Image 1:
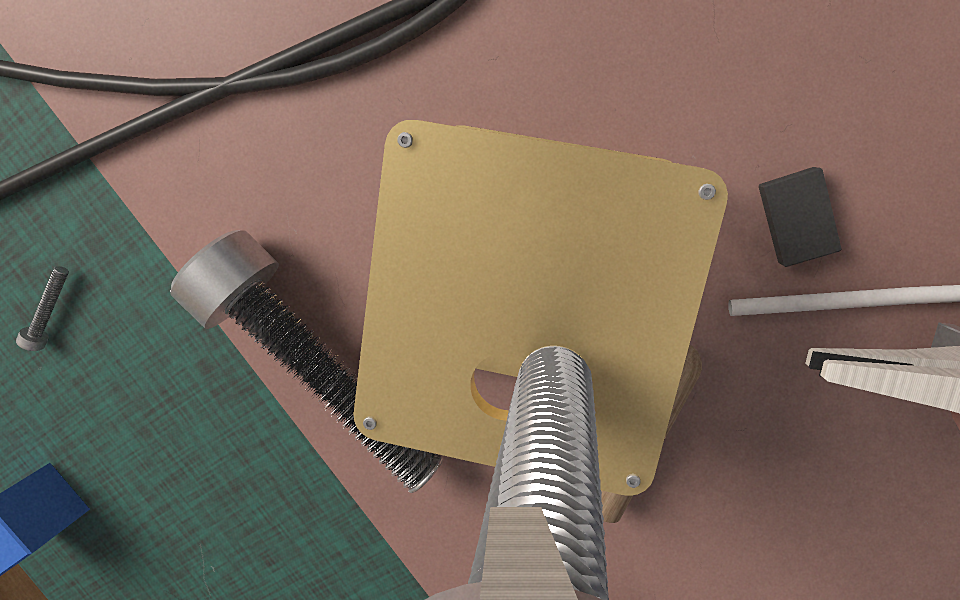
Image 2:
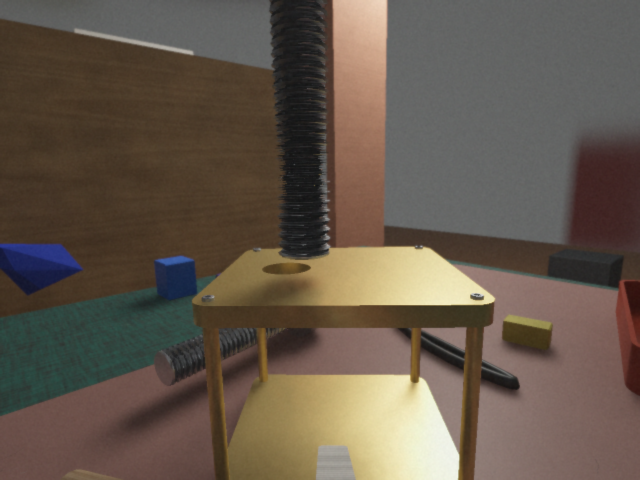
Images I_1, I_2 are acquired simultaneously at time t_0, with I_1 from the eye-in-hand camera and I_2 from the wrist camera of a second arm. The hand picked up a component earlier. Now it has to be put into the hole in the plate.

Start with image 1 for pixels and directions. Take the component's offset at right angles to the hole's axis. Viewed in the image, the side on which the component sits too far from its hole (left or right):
Right
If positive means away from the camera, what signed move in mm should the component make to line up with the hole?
+8.6 mm
